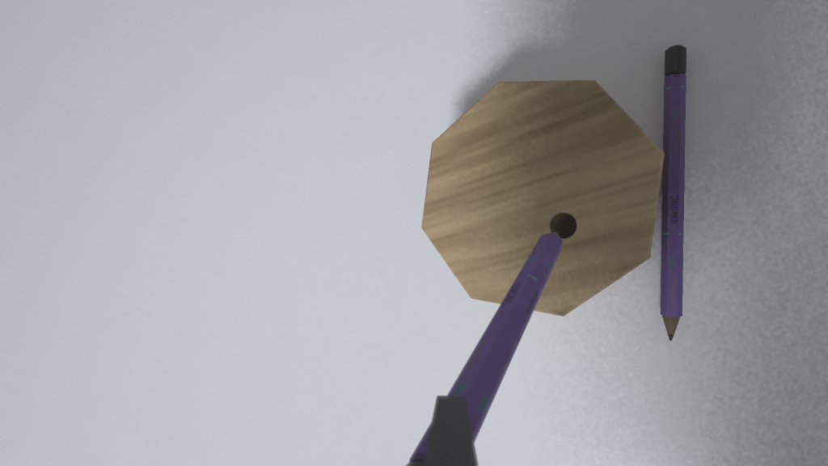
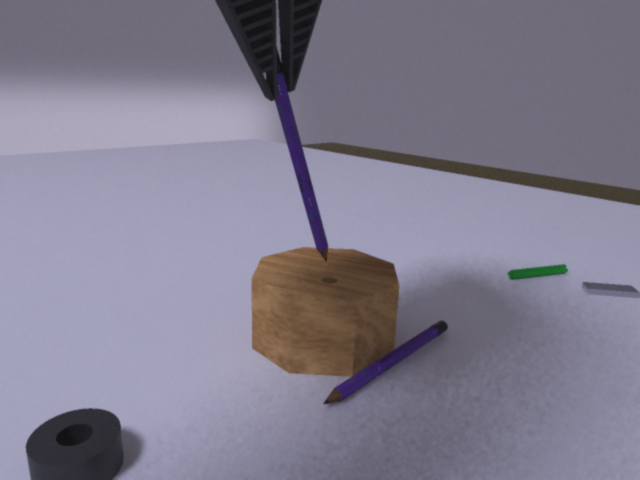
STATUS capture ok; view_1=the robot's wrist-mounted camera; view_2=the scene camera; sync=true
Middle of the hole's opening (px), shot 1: (562, 225)
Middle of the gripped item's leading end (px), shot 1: (556, 232)
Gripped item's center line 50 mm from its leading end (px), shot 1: (519, 304)
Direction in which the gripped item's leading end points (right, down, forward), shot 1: [0.44, -0.33, 0.84]
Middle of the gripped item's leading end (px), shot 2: (326, 261)
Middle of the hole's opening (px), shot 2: (329, 280)
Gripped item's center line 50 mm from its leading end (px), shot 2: (304, 180)
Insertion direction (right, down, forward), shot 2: [-0.03, 0.95, 0.30]
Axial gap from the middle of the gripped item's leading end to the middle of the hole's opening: 11.7 mm
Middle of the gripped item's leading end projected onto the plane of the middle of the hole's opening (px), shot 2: (325, 281)
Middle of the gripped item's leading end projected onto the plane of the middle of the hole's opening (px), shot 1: (561, 233)
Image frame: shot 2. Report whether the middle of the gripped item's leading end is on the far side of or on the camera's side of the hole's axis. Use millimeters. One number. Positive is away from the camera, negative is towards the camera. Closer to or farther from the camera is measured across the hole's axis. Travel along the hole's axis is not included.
-1.9
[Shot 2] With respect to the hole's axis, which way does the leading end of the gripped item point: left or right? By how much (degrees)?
Right, 14°
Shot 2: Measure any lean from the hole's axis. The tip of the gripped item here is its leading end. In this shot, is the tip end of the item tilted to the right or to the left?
It's tilted to the right.
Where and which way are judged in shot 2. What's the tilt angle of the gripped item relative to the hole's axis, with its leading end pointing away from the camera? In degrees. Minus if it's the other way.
+16
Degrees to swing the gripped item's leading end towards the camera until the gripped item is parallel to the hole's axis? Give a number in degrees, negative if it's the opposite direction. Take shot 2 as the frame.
+16
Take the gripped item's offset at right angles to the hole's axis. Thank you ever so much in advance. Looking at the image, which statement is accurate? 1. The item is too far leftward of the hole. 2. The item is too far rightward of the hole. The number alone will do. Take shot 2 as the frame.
1
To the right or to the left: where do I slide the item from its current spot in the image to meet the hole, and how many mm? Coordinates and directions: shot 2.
To the right, 2.1 mm
